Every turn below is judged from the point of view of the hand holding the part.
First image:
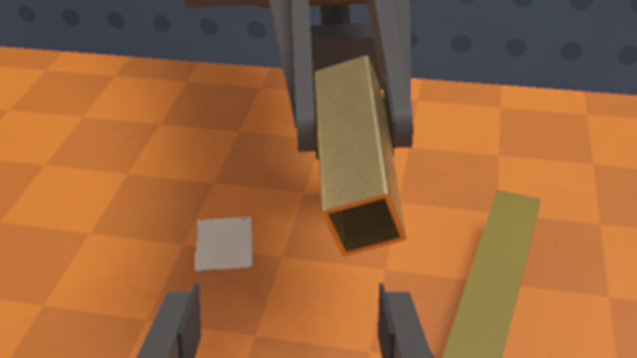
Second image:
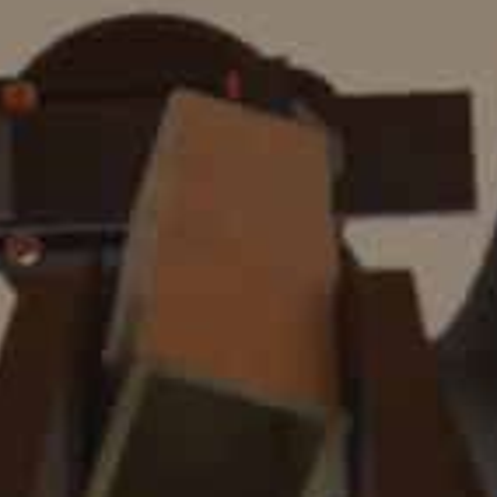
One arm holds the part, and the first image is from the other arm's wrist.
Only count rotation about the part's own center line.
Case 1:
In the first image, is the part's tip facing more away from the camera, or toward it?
toward

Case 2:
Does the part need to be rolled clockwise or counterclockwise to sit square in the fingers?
counterclockwise

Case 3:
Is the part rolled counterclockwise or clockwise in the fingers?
clockwise
